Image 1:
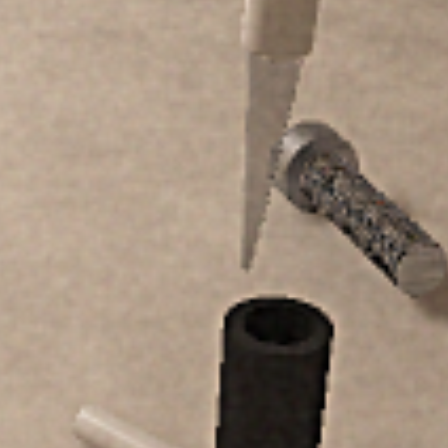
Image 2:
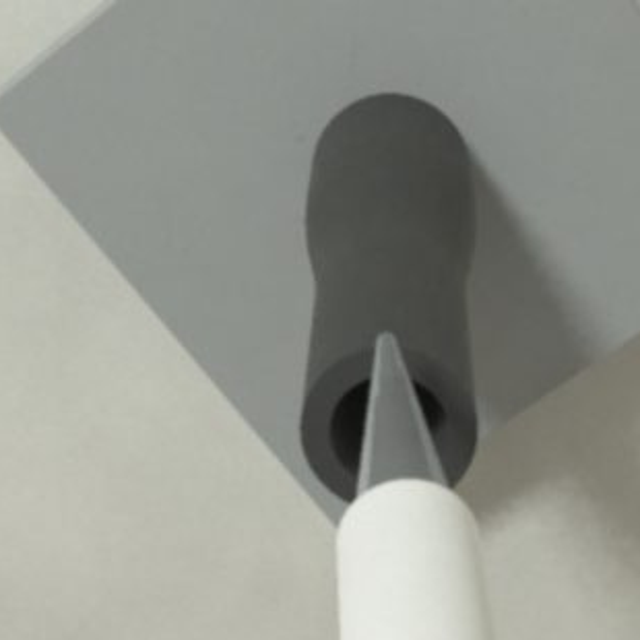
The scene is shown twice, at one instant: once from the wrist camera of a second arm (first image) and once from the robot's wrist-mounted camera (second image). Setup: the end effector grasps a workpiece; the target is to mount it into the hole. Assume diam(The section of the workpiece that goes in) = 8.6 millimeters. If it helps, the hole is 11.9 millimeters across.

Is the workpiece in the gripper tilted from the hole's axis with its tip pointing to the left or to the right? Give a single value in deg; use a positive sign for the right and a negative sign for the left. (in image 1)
-4
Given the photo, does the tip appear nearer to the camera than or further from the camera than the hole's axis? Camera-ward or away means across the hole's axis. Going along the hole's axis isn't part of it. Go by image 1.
Further
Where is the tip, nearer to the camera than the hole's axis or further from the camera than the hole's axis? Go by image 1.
Further
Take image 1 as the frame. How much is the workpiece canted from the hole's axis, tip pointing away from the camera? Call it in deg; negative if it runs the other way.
1
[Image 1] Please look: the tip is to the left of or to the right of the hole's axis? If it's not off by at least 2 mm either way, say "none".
Left
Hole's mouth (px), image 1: (278, 324)
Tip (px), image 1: (245, 267)
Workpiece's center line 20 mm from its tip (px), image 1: (261, 157)
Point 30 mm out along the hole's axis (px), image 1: (293, 151)
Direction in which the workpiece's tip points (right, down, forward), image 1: [-0.08, 0.83, 0.55]
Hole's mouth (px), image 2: (389, 431)
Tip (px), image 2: (386, 341)
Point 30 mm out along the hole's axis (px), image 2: (387, 572)
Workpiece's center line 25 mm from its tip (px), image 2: (399, 461)
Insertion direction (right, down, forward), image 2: [-0.04, -0.54, 0.84]
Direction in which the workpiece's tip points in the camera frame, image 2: [-0.08, -0.58, 0.81]
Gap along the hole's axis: 4.6 mm
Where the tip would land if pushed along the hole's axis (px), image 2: (386, 323)
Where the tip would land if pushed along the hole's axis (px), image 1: (244, 292)
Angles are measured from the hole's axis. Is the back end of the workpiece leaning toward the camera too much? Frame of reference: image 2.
No
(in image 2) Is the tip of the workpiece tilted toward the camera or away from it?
toward
